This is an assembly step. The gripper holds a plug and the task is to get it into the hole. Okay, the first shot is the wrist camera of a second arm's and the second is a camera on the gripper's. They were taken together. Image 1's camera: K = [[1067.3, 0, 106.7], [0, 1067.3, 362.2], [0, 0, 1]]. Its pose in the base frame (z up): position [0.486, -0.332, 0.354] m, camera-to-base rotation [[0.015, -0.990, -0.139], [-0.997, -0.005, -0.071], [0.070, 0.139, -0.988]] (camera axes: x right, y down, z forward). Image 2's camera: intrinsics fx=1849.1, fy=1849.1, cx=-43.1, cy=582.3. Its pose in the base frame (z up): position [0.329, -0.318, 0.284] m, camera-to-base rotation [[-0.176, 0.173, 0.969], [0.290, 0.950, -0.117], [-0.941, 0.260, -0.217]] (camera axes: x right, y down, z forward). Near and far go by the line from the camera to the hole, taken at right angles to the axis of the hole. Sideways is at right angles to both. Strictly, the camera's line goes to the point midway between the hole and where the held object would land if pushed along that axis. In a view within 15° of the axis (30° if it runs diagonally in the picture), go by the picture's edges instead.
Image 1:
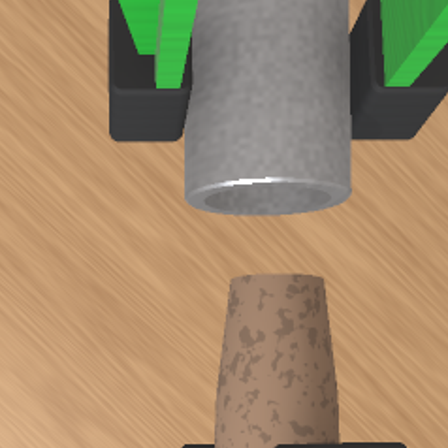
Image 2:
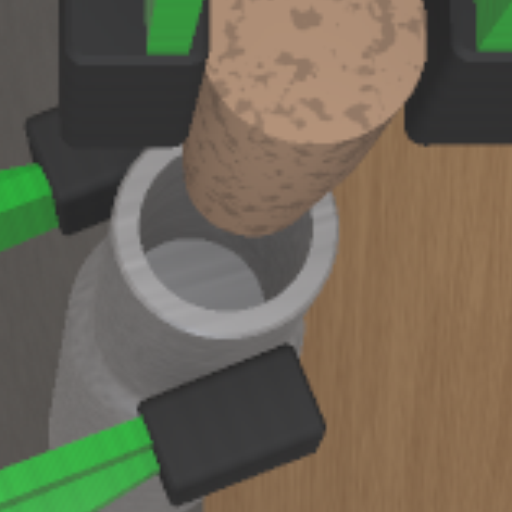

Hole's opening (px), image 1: [267, 200]
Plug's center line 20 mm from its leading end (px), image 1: [276, 431]
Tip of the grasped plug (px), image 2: [251, 169]
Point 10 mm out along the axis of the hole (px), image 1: [267, 276]
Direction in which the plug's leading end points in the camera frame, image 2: [0.01, 0.11, 0.99]
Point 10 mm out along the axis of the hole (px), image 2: [240, 192]
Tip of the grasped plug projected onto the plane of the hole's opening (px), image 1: [276, 202]
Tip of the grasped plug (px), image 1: [277, 279]
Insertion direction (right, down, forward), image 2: [0.01, 0.12, 0.99]
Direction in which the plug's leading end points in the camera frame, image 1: [0.01, -1.00, 0.06]
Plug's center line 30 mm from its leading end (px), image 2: [312, 34]

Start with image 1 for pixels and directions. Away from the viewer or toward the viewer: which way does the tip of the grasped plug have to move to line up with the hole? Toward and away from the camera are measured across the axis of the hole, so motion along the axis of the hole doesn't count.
Toward
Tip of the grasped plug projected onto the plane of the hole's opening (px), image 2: [235, 206]
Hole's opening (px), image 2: [225, 226]
